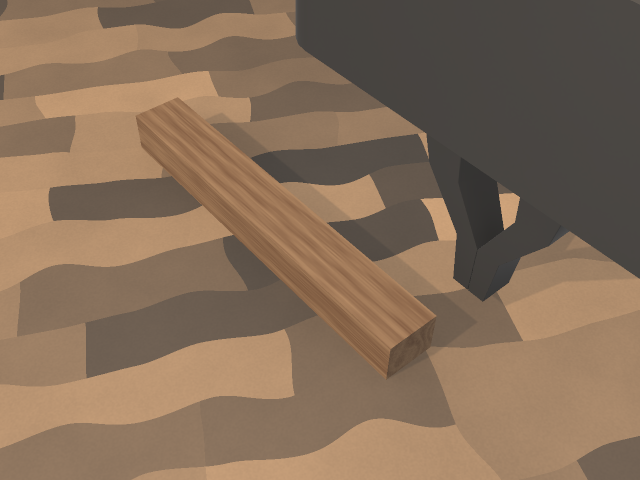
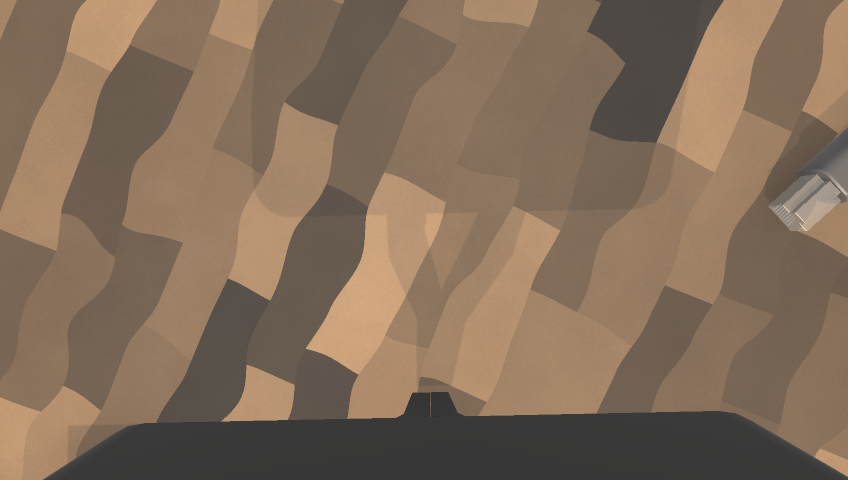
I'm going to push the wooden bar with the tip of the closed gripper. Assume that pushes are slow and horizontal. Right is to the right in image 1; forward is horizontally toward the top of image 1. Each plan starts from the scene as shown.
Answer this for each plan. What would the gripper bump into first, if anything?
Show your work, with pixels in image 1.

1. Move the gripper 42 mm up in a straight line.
Path of the gripper's tip: (480, 280) to (507, 175)
Height above the table: 9 mm to 51 mm
Nothing is in the way.
Answer: Nothing

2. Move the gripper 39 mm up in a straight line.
Path of the gripper's tip: (480, 280) to (505, 184)
Height above the table: 9 mm to 48 mm
Nothing is in the way.
Answer: Nothing
